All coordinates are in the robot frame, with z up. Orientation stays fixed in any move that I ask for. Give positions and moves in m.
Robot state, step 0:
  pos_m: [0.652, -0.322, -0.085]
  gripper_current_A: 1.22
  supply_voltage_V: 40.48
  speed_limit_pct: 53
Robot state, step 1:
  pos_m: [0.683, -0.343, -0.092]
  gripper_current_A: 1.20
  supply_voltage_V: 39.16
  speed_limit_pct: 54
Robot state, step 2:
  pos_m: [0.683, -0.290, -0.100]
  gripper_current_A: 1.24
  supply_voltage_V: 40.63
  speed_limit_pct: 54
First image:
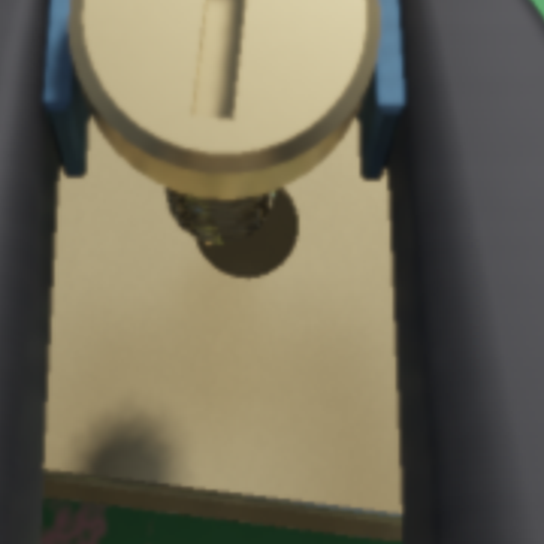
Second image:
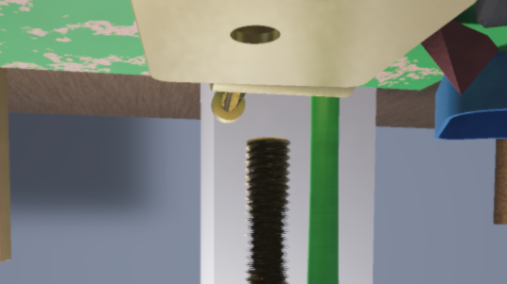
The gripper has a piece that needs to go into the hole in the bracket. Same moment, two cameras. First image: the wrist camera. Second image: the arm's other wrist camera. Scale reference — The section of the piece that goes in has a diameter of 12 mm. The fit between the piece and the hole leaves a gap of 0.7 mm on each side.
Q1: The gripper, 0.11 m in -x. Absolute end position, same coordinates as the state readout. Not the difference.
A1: [0.573, -0.290, -0.100]
